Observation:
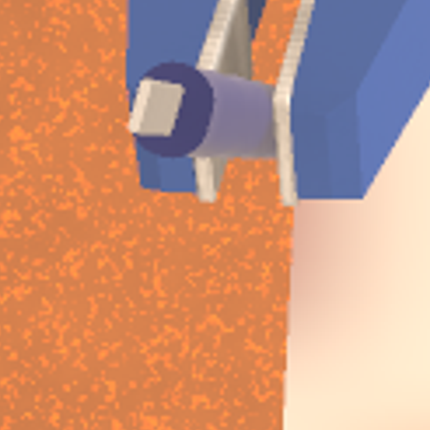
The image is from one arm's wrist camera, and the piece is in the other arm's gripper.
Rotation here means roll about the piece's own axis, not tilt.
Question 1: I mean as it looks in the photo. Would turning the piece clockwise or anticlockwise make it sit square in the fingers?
Anticlockwise
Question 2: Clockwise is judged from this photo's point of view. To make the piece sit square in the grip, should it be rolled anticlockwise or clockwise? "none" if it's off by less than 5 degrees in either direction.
Anticlockwise
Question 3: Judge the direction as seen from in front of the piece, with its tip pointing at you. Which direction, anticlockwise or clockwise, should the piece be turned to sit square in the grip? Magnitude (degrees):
14 degrees anticlockwise
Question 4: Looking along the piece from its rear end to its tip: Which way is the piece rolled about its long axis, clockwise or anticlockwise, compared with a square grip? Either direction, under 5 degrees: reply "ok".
Anticlockwise
